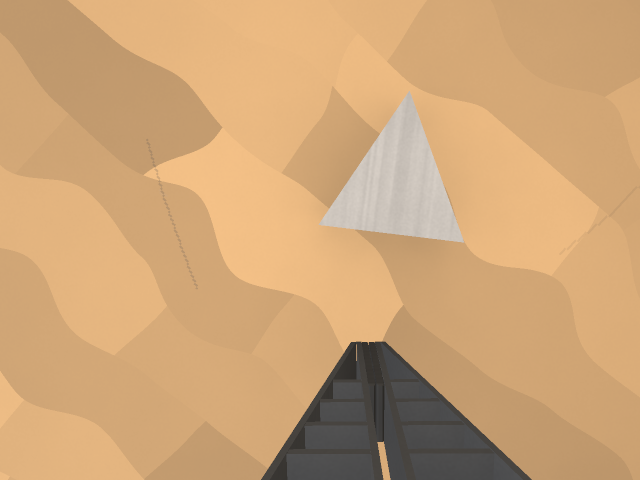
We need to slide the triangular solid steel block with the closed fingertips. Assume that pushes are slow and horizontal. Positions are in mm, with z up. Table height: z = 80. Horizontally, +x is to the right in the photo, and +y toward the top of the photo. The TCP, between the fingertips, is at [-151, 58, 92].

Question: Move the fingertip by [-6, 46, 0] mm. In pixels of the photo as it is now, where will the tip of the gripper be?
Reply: [347, 212]

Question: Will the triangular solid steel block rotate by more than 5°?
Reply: Yes
